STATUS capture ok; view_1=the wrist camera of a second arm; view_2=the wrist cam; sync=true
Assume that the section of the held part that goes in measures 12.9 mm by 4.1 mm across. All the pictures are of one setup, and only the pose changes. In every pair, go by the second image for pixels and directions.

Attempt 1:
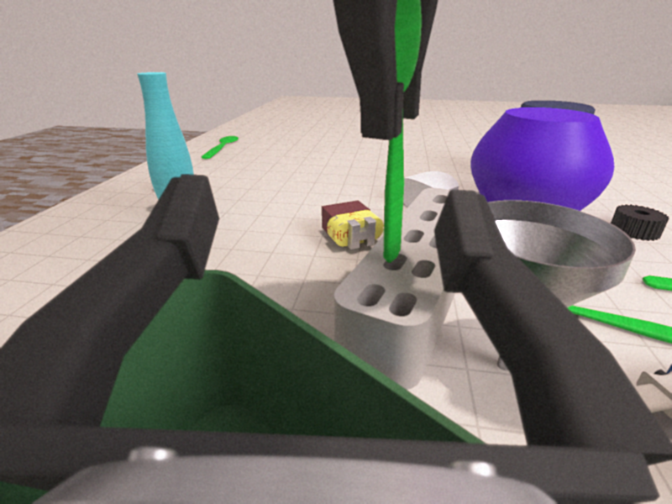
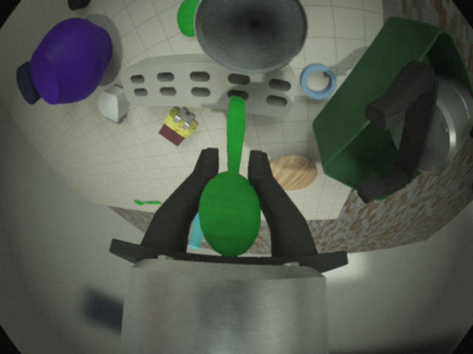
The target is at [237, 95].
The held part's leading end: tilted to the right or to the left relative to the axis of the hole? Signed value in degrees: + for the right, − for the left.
-8
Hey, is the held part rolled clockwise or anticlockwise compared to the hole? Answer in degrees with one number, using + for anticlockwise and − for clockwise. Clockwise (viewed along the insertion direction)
-15

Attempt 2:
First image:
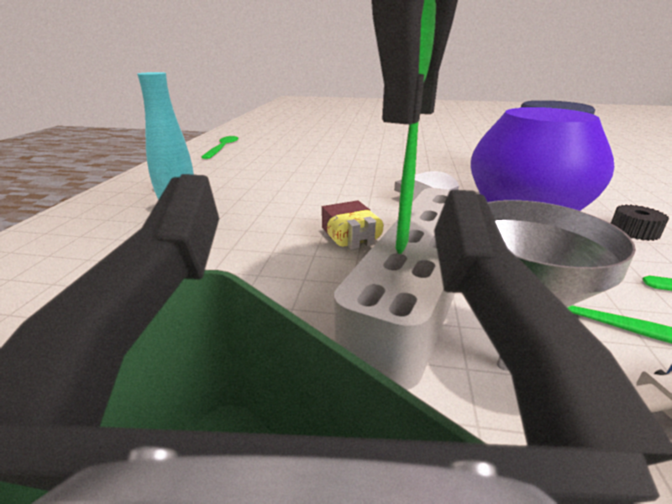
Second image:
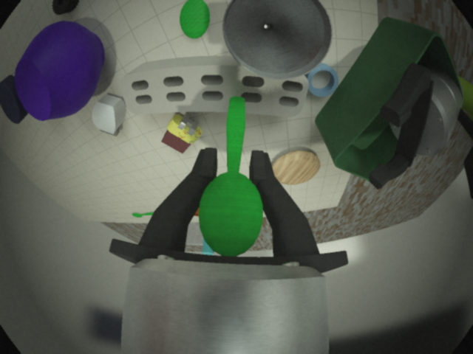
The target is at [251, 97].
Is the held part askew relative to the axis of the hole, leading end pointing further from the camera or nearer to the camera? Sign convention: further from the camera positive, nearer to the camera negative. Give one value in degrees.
0
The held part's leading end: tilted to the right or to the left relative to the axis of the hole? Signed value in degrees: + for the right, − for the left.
0
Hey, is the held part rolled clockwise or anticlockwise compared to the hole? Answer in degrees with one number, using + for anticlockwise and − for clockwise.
-1
